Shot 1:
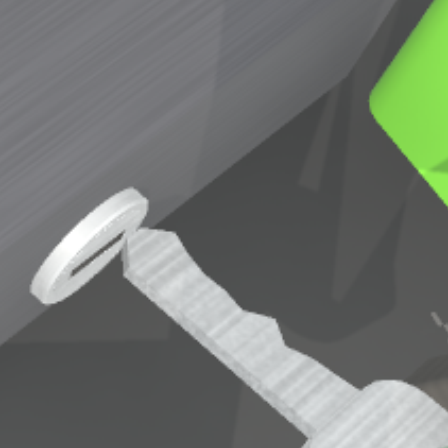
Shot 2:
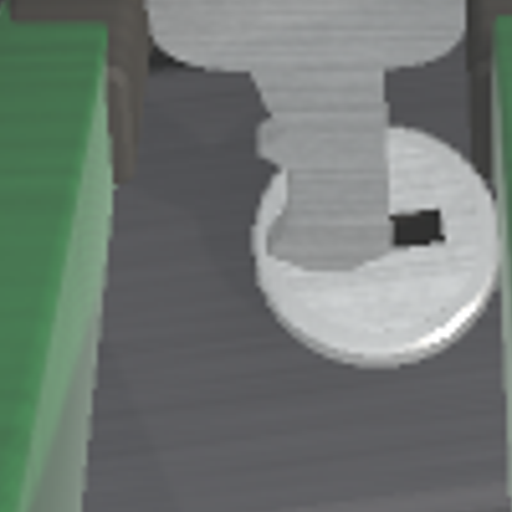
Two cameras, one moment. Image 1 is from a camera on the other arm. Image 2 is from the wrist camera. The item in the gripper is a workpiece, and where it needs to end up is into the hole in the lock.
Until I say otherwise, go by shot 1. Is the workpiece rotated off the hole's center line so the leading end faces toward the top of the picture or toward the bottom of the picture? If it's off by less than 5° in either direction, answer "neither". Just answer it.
neither
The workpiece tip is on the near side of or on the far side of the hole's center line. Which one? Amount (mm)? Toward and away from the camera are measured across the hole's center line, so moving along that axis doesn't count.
far side, 0.2 mm
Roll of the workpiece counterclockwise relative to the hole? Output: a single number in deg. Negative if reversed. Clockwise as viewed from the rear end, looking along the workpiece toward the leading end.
-7
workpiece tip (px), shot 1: [131, 237]
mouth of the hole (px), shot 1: [96, 254]
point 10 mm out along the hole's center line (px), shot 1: [157, 309]
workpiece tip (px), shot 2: [329, 258]
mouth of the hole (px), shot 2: [376, 233]
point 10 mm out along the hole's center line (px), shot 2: [375, 169]
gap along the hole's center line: 1.5 mm
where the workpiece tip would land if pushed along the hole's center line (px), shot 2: [329, 268]
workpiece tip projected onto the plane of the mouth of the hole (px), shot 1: [122, 229]
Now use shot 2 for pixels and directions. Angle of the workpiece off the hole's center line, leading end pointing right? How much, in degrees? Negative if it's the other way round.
1
